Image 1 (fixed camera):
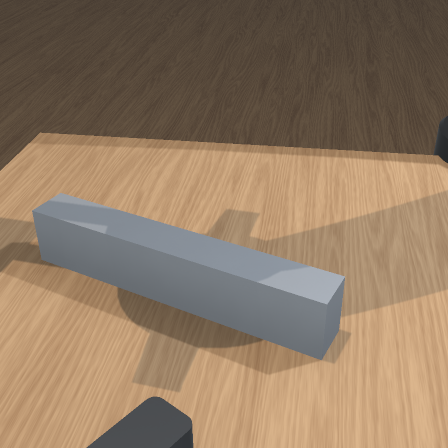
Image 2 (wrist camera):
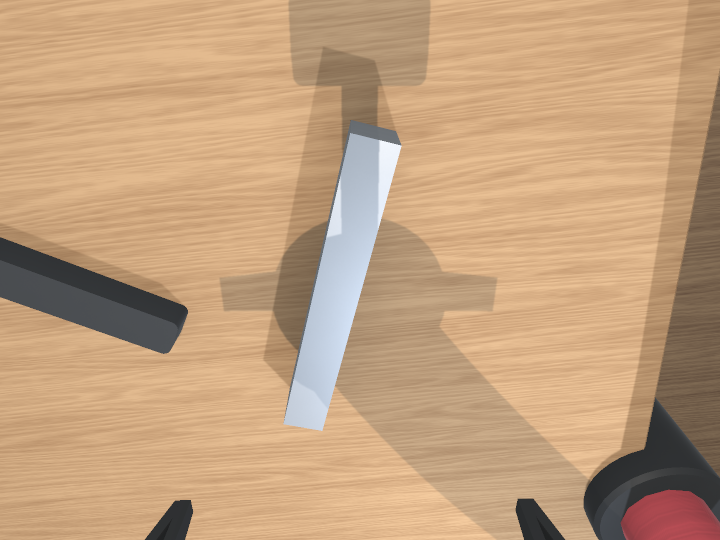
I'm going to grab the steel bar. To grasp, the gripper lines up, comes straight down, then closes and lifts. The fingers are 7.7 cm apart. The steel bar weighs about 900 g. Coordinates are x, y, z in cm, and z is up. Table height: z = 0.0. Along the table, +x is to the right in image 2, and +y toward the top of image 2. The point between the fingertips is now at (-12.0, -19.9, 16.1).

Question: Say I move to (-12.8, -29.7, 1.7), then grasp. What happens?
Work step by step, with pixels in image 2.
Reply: Open fingertips: (276, 405) and (407, 405)
Their height above the table: 1.7 cm
Way in: clear.
The fingers overlap it by 1.5 cm from their tips.
Width at the pads: 2.2 cm
Once gripped, the pads press on it about 5° from head-on.
Weight: about 900 g
Center of mass: (335, 289), 8.1 cm horizontally from the middle of where it's gripped
That's more twist than the pads can resist.
Answer: It swings in the fingers, since they grip too far from its center of mass.
